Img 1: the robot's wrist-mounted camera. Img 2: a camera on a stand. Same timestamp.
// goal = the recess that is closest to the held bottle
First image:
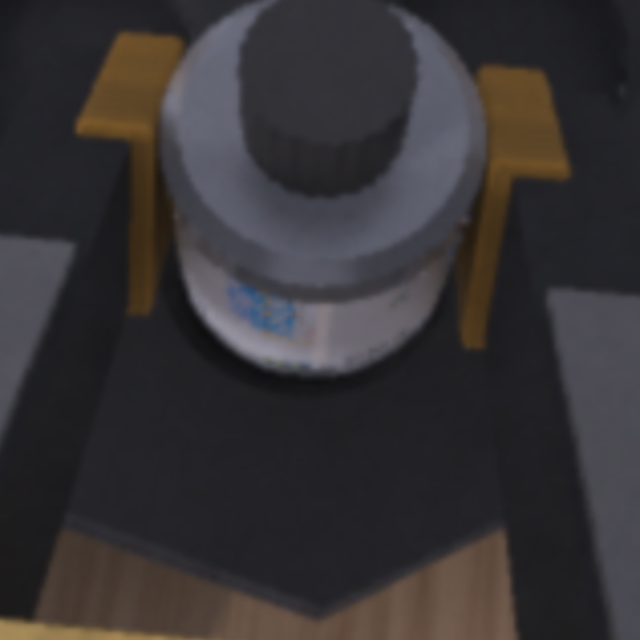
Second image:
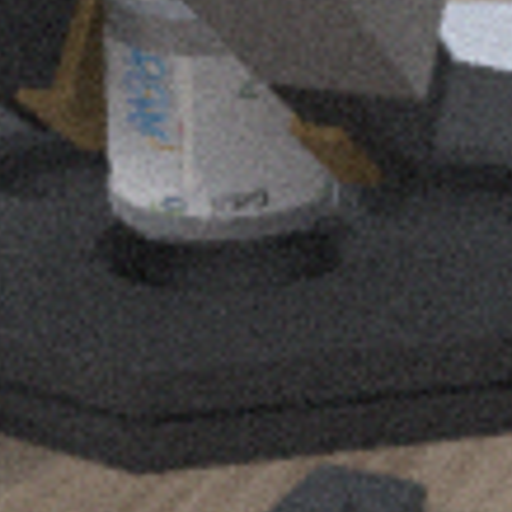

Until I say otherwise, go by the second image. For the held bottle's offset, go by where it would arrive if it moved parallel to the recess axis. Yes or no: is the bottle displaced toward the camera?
Yes
